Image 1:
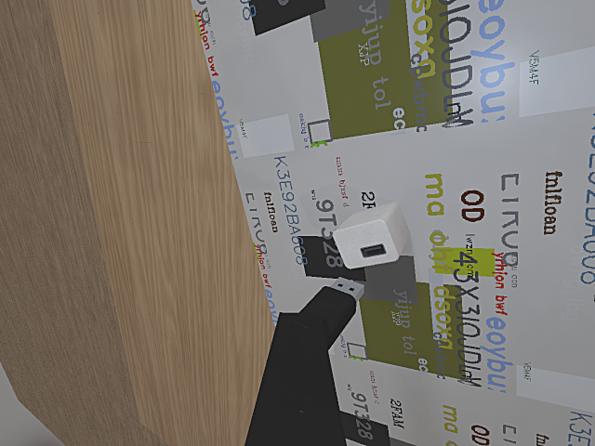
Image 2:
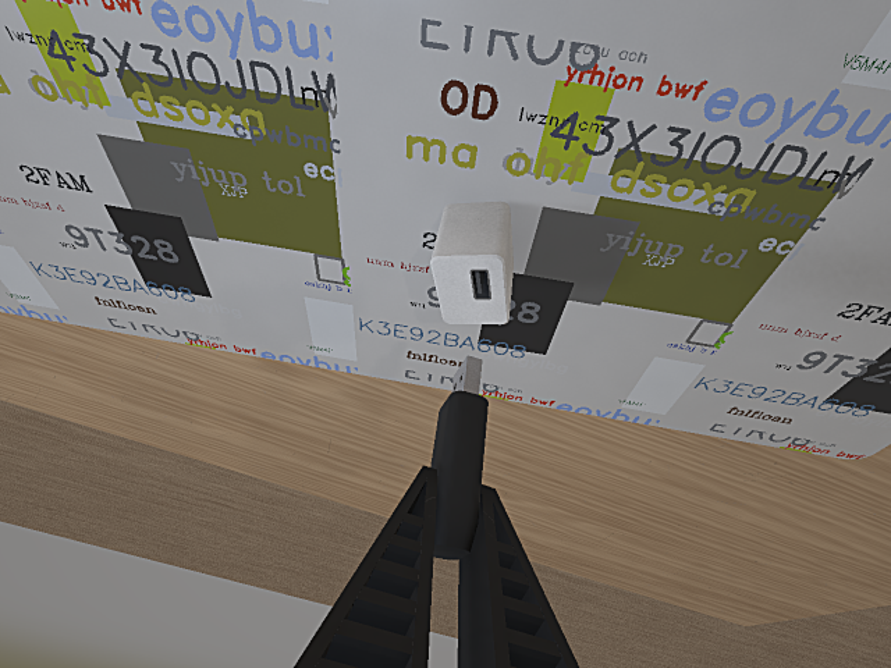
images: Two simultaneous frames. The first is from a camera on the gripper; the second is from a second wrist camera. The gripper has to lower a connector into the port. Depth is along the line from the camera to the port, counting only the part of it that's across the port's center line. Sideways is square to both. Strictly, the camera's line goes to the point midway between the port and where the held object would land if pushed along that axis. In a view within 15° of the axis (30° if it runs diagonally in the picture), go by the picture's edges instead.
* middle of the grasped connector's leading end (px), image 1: (351, 284)
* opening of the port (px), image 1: (373, 250)
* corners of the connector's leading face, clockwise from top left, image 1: (339, 276), (364, 284), (363, 293), (339, 284)
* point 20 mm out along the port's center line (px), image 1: (360, 268)
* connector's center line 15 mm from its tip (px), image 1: (335, 303)
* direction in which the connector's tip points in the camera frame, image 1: [0.55, -0.38, 0.74]
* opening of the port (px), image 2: (481, 284)
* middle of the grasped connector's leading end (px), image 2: (467, 367)
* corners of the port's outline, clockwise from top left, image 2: (471, 270), (486, 270), (489, 298), (475, 298)
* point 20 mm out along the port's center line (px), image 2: (474, 329)
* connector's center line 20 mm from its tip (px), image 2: (460, 432)
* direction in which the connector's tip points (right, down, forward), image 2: [0.13, -0.80, 0.58]
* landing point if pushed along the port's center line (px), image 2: (480, 281)
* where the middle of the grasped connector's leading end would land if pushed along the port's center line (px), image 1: (375, 250)
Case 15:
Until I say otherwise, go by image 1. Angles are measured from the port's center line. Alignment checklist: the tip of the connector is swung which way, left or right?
right
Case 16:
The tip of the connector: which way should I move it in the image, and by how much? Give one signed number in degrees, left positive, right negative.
3°
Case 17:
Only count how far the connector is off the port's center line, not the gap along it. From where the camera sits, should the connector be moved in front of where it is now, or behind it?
behind
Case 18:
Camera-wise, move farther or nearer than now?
Farther
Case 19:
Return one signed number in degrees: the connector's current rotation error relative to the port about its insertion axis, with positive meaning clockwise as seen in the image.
26
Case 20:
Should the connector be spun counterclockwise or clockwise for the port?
Counterclockwise
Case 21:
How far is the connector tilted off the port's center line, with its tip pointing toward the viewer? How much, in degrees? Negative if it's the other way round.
4
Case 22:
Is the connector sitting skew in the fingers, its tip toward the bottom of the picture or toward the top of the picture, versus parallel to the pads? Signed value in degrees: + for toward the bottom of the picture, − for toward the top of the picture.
-5
